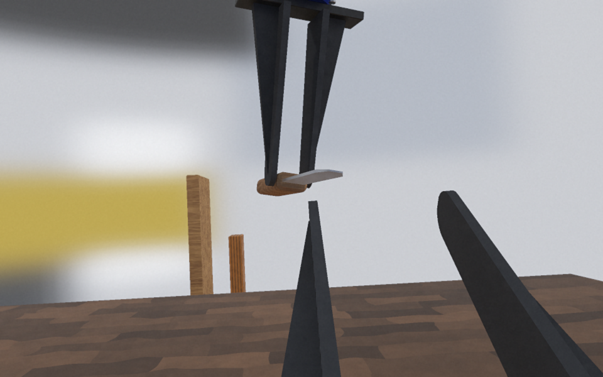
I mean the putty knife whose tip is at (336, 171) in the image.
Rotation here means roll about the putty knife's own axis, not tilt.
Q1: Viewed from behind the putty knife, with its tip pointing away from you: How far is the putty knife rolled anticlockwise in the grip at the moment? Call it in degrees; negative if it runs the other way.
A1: 4
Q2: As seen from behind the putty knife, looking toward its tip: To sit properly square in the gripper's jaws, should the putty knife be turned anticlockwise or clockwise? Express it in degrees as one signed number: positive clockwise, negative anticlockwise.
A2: 4
